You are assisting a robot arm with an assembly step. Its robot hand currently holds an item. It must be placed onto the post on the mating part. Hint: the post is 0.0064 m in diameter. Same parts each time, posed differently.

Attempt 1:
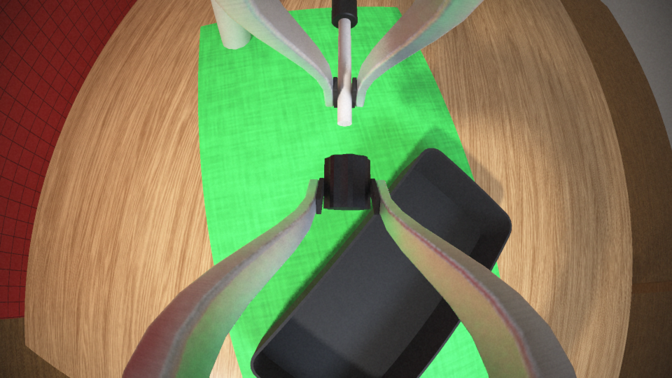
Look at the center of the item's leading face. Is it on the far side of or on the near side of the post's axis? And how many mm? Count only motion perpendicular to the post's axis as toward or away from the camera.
0.6 mm to the far side
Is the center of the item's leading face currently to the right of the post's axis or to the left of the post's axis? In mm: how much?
1.2 mm right
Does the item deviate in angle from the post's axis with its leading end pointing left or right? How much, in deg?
0 degrees
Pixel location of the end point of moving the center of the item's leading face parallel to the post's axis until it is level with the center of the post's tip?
(347, 124)

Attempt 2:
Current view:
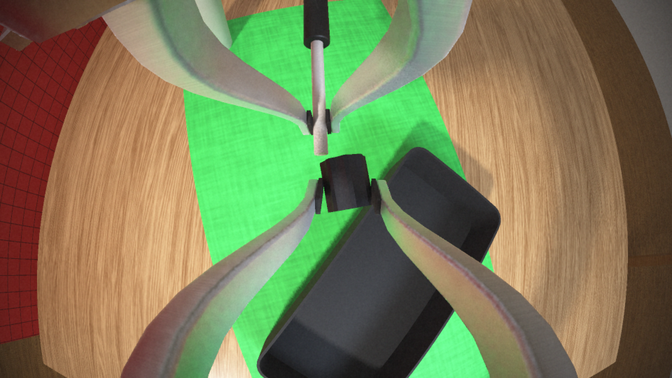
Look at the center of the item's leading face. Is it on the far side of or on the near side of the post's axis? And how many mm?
8.0 mm to the near side
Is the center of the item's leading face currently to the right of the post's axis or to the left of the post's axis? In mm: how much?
9.0 mm right
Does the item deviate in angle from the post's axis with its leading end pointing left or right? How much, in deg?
7 degrees left
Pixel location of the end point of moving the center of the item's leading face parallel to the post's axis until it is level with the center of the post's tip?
(341, 148)

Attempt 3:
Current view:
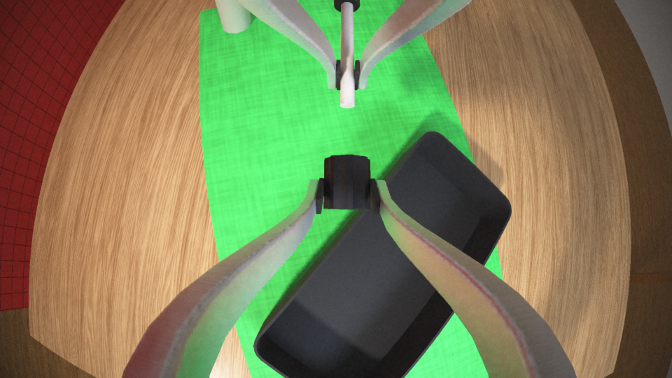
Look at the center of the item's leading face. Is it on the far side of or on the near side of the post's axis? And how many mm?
0.0 mm
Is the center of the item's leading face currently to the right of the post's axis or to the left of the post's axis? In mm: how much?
0.0 mm
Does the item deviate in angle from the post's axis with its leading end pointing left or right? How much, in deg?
0 degrees
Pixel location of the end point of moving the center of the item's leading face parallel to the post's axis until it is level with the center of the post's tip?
(347, 105)

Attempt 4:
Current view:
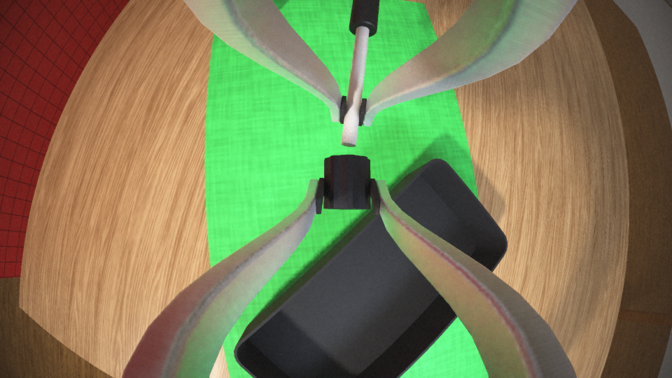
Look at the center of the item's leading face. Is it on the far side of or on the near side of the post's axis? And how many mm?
1.7 mm to the far side
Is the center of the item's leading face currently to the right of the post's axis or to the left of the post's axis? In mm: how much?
0.3 mm right
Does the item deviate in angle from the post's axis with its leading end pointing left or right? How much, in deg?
7 degrees left
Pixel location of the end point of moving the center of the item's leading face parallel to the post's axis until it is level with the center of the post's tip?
(349, 146)

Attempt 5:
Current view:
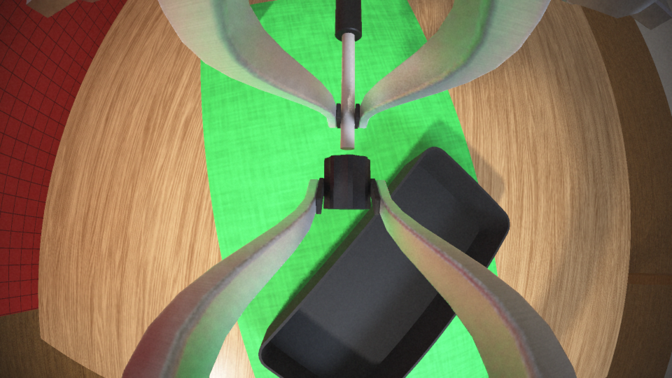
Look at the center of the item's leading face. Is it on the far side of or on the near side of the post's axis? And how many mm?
6.2 mm to the near side
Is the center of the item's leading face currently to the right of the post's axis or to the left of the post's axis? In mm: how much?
0.1 mm right
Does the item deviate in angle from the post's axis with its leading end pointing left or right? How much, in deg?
1 degree left
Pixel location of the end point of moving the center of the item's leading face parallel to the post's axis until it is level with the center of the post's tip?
(347, 145)

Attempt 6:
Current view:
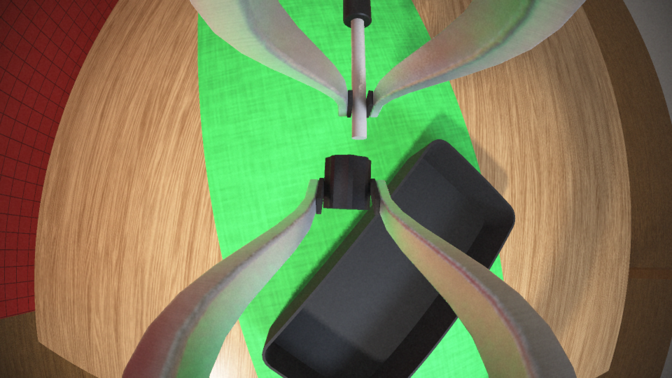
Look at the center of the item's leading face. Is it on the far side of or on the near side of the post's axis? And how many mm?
1.1 mm to the far side
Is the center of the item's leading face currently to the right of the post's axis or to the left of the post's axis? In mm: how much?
4.6 mm left
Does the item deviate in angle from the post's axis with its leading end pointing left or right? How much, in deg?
2 degrees right
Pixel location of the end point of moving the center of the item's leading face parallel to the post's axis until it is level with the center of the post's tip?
(348, 138)

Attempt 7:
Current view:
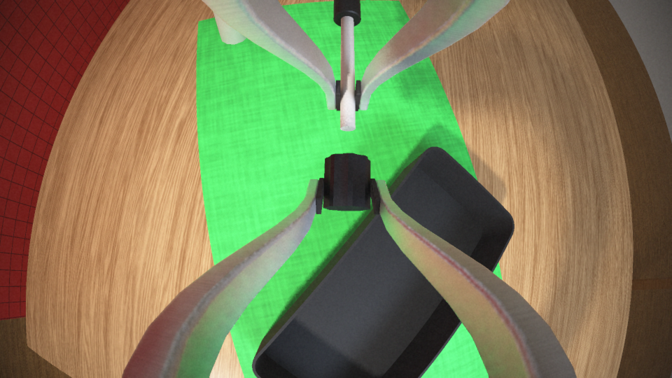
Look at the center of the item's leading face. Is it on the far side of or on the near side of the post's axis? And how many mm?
5.0 mm to the far side
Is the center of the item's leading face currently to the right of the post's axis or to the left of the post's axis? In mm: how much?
0.0 mm
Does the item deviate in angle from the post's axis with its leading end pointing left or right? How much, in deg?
1 degree right
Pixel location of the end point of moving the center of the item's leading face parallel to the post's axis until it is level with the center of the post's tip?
(347, 132)
